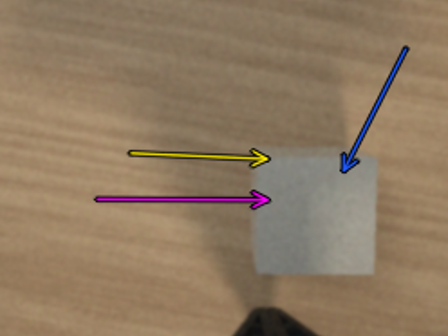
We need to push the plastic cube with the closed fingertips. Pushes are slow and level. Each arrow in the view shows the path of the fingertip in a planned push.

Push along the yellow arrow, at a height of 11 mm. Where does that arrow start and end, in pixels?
From (130, 153) to (266, 158)

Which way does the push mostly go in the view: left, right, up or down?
right

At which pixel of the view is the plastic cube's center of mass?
(307, 205)

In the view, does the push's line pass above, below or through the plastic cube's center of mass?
Above it

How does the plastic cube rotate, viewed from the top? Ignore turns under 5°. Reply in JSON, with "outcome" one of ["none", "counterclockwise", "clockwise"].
{"outcome": "clockwise"}
